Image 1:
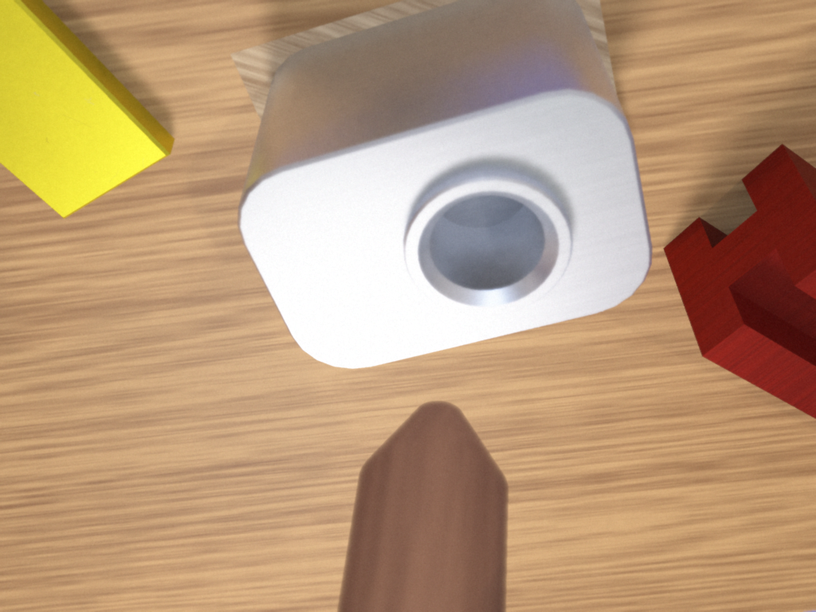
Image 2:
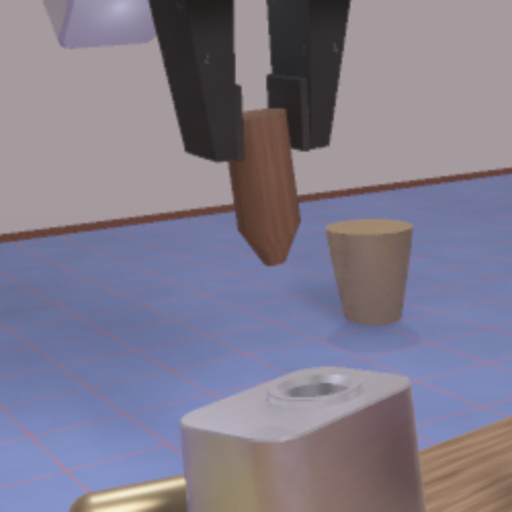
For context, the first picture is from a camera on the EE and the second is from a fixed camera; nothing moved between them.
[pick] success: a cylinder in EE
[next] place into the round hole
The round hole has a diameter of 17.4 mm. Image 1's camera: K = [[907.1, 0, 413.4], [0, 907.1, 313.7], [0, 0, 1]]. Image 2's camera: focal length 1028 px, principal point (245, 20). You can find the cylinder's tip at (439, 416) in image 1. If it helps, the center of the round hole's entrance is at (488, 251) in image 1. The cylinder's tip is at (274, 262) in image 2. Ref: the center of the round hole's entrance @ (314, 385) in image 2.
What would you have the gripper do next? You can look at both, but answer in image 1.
Tilt the cylinder's back end 6 deg right and 6 deg closer to the camera, pivoting on its tip. Shift the cylinder 8 mm right. Then push it straight in.
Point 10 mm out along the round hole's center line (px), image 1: (493, 293)
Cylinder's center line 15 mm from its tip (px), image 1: (429, 524)
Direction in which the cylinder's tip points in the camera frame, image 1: [0.09, -0.71, 0.70]
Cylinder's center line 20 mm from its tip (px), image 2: (264, 188)
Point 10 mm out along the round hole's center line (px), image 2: (310, 347)
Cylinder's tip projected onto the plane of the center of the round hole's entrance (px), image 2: (288, 392)
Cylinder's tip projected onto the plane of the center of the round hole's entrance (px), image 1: (432, 255)
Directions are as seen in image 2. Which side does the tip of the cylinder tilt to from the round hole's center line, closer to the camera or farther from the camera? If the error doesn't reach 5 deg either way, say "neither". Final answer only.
Farther
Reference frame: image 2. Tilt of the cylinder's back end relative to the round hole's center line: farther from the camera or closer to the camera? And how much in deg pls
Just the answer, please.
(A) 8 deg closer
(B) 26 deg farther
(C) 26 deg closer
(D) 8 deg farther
A
